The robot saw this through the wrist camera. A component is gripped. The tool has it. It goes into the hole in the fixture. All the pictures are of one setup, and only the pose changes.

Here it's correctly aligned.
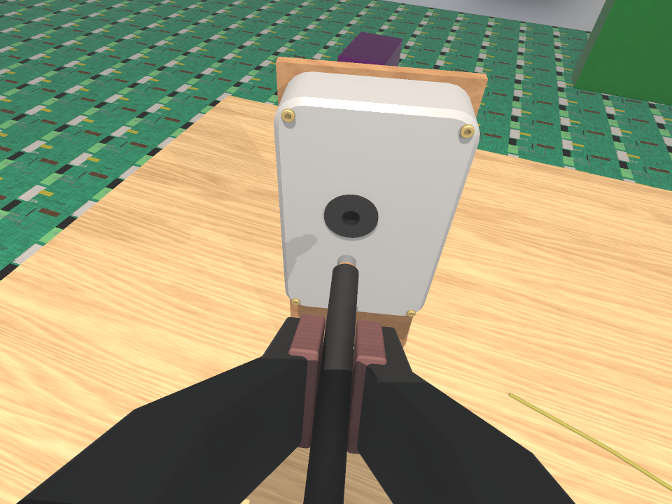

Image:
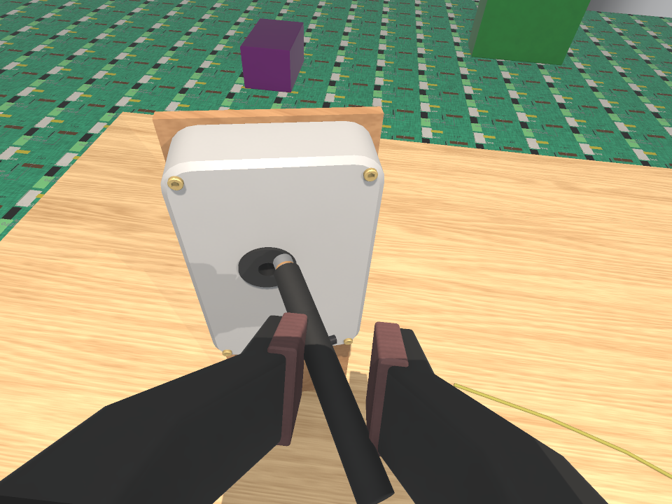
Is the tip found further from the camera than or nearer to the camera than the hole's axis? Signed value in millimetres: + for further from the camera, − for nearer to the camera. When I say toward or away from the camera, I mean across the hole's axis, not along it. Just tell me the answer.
-10.1
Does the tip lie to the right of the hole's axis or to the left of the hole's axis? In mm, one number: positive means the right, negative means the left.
5.1
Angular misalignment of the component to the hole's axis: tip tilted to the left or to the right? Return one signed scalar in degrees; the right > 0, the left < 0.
-14
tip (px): (282, 260)
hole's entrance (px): (267, 269)
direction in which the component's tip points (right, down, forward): [-0.36, -0.71, 0.60]

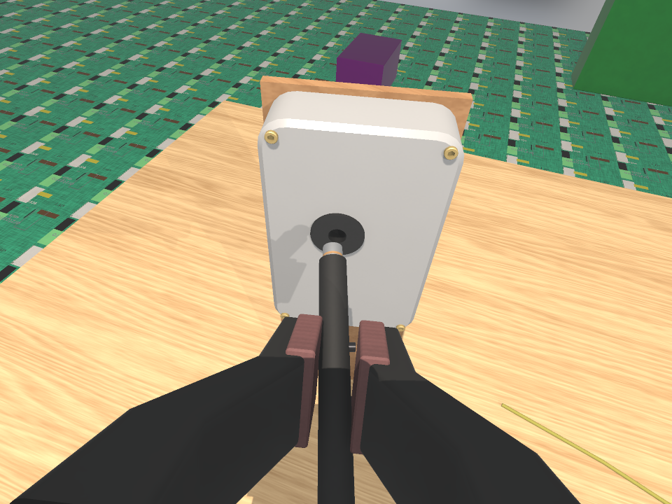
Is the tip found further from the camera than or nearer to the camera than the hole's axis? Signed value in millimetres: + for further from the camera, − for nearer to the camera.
-12.3
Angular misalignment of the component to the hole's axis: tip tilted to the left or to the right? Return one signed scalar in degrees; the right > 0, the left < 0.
-7
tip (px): (332, 247)
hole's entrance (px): (337, 236)
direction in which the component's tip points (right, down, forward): [-0.02, -0.85, 0.53]

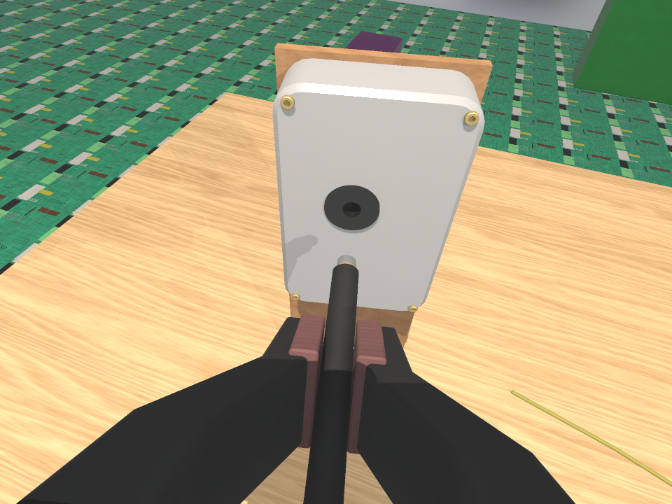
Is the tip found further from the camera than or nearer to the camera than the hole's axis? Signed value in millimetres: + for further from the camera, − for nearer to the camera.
4.6
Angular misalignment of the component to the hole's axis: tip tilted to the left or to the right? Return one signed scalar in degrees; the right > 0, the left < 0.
0
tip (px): (346, 261)
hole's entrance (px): (351, 209)
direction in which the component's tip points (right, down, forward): [0.09, -0.71, 0.69]

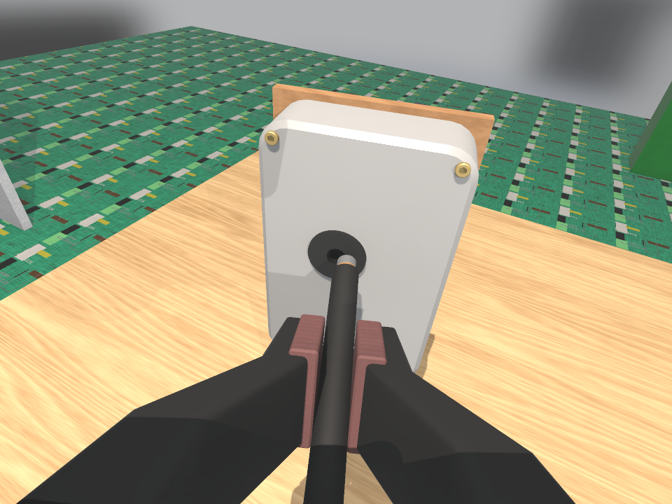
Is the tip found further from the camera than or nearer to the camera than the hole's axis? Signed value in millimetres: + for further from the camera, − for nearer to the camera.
-1.3
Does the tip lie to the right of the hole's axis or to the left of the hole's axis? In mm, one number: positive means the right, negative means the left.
3.9
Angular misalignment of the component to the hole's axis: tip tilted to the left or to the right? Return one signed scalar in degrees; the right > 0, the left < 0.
-10
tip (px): (346, 261)
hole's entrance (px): (336, 257)
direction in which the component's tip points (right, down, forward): [0.09, -0.71, 0.69]

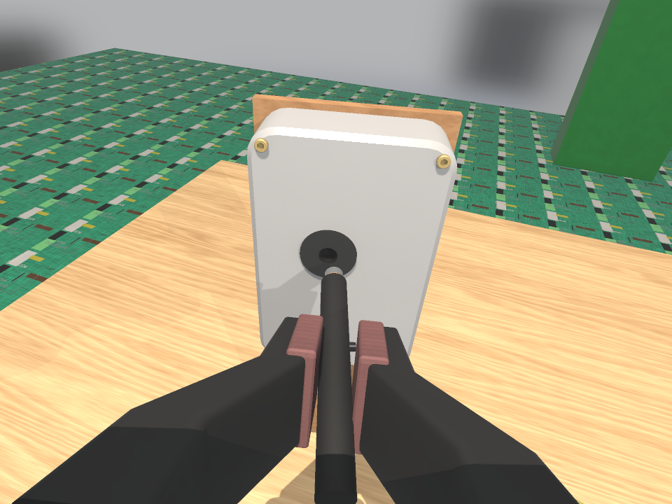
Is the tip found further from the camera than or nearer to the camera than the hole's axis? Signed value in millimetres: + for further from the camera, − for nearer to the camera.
3.0
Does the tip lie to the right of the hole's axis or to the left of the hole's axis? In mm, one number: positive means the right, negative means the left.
3.0
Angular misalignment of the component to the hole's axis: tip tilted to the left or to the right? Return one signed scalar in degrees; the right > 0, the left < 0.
-5
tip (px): (333, 273)
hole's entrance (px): (328, 255)
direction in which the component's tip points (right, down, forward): [-0.01, -0.58, 0.81]

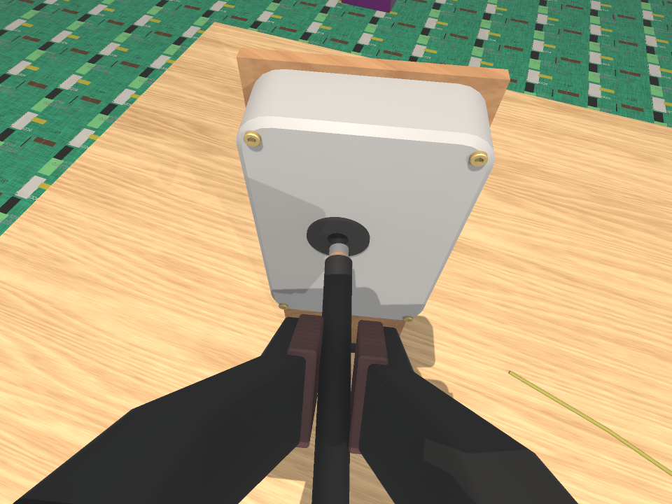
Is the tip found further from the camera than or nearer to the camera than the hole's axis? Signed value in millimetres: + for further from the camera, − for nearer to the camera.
1.9
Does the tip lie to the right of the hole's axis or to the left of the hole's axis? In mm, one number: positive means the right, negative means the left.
0.7
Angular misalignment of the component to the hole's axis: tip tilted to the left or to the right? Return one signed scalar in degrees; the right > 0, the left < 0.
-4
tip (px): (339, 248)
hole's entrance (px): (337, 239)
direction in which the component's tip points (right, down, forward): [0.03, -0.84, 0.54]

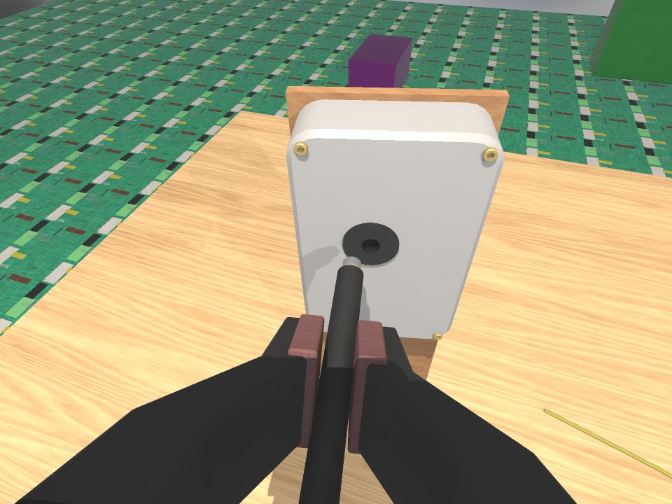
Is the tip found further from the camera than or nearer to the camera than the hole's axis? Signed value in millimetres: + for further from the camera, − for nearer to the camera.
-2.6
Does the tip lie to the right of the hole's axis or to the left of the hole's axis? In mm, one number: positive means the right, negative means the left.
-6.3
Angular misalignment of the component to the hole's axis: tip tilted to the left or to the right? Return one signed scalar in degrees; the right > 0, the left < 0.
2
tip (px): (352, 262)
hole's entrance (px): (370, 246)
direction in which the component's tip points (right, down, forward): [0.13, -0.70, 0.70]
